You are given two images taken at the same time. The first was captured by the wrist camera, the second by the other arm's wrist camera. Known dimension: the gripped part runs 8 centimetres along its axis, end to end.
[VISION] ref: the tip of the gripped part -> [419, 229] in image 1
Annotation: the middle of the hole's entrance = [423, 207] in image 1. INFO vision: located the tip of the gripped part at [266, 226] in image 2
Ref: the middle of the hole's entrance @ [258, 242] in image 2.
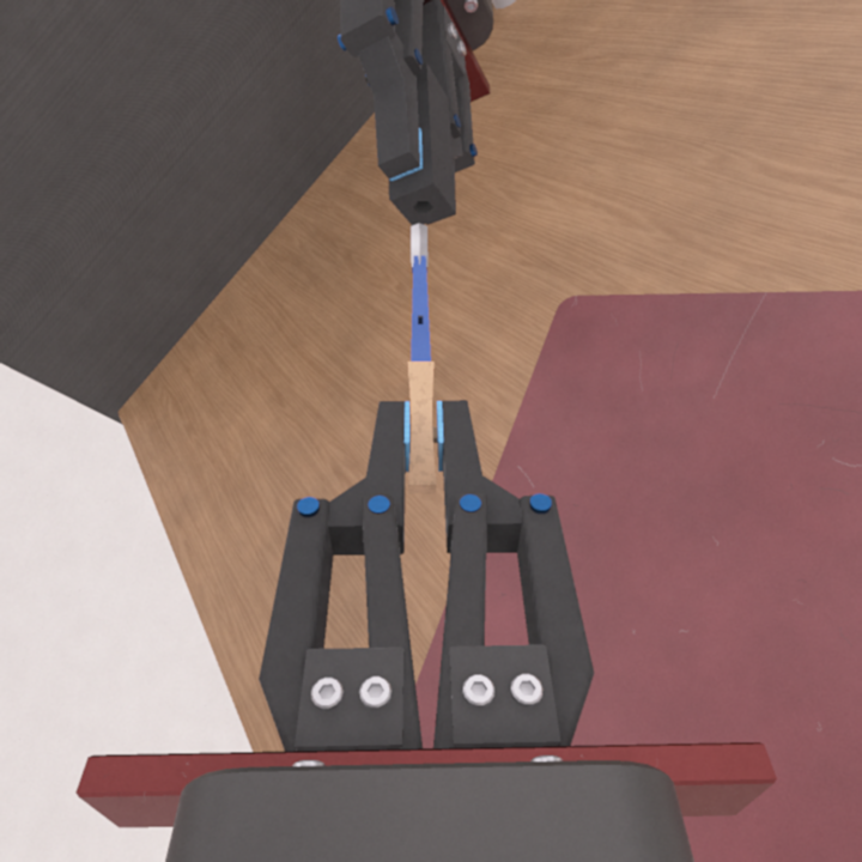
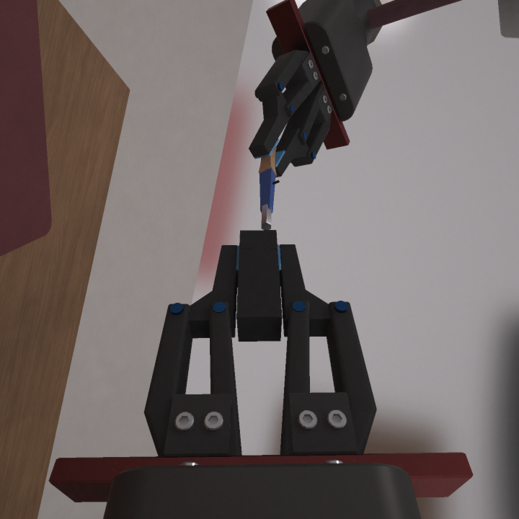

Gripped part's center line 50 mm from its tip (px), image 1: [421, 381]
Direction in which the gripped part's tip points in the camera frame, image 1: [-0.02, -0.93, 0.37]
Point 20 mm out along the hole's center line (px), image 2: [258, 215]
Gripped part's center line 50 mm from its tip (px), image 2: [267, 170]
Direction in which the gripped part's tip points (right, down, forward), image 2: [-0.03, 0.69, -0.72]
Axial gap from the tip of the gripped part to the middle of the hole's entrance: 10.6 mm
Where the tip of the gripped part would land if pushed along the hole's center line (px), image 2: [266, 241]
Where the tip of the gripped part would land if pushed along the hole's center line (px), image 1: [418, 199]

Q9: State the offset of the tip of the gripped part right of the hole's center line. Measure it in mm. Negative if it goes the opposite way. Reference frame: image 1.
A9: -1.4

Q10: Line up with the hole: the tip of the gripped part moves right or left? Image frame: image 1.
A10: Right

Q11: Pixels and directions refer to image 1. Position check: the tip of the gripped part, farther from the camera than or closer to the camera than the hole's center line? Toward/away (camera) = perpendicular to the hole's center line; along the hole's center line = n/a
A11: Closer

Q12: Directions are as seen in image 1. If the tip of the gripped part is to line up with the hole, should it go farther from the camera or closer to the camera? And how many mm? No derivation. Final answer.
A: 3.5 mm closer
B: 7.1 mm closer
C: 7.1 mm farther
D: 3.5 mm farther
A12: D

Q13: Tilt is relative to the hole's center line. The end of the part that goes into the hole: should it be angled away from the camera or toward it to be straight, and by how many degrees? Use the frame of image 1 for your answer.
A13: Toward the camera, 2°

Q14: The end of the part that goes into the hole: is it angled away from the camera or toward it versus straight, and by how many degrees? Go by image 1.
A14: Away from the camera, 2°

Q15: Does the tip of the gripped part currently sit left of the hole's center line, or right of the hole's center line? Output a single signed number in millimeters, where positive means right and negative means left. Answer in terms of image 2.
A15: 3.8

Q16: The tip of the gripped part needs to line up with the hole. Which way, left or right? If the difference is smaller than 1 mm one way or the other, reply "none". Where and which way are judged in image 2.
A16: Left
